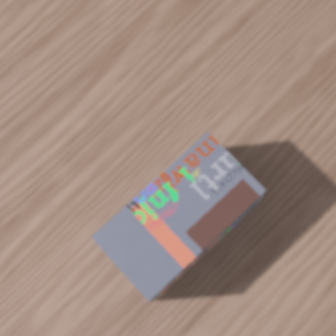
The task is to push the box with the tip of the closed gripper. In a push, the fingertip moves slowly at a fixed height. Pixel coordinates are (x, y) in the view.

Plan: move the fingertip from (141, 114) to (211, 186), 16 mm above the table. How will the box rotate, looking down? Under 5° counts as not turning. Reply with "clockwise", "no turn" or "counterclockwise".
clockwise
